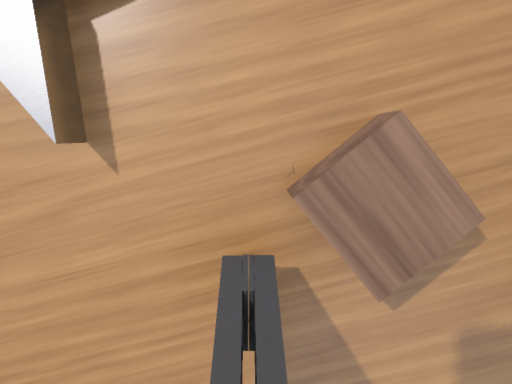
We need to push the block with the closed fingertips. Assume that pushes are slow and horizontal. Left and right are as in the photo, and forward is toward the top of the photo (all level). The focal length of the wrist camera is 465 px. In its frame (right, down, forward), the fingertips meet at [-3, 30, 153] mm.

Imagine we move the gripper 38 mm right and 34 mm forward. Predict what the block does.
It slides, and turns clockwise by about 40° (seen from above).
